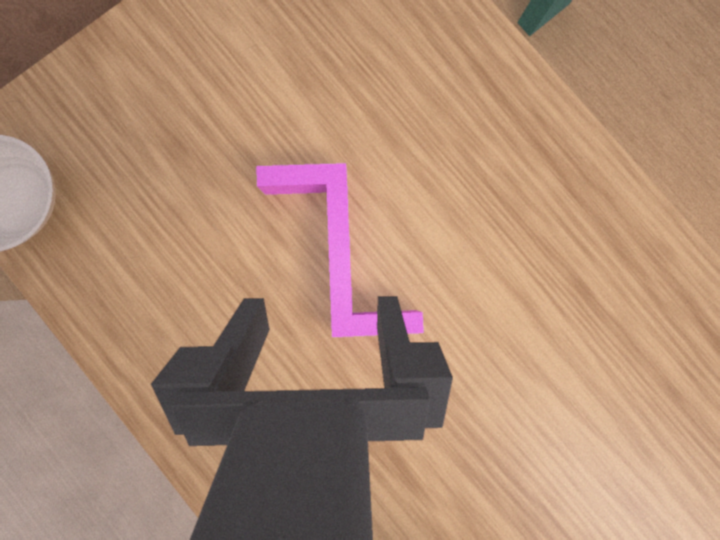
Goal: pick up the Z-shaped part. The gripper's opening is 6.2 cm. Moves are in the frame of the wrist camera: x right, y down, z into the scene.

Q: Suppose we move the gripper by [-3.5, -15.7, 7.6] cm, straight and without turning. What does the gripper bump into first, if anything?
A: Nothing
